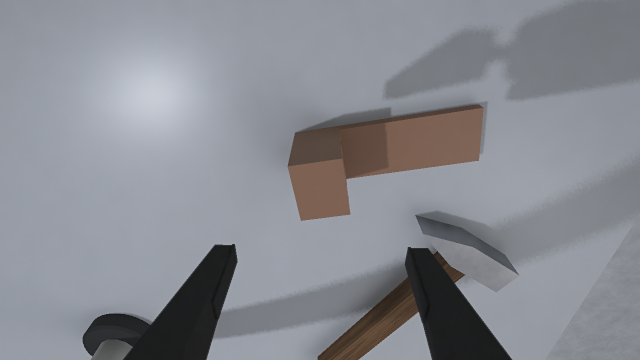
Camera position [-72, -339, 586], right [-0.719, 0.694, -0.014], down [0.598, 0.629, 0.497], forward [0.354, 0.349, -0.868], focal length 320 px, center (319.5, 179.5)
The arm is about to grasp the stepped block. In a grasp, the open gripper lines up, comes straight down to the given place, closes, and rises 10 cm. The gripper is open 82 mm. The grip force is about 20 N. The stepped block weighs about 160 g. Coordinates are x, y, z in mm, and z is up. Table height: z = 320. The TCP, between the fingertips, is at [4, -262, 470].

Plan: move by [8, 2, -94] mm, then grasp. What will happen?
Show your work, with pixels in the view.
Open fingertips: [262, 173] and [371, 174]
Their height above the table: 56 mm
Way in: clear.
The fingers overlap it by 10 mm from their tips.
Width at the pads: 40 mm
Once gripped, the pads press on it about 10° from head-on.
Weight: about 160 g
Center of mass: [349, 161], 25 mm horizontally from the middle of where it's gripped
The pads can hold that.
Answer: It's held firmly, and lifts cleanly.

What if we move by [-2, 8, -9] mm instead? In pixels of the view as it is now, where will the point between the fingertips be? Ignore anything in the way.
[334, 247]

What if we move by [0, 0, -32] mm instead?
[321, 215]

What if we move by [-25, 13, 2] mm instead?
[378, 245]

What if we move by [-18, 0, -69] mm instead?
[341, 165]

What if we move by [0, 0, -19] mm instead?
[321, 229]

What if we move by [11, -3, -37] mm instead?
[305, 217]

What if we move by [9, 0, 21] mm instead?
[306, 297]

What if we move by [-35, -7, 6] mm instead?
[367, 212]
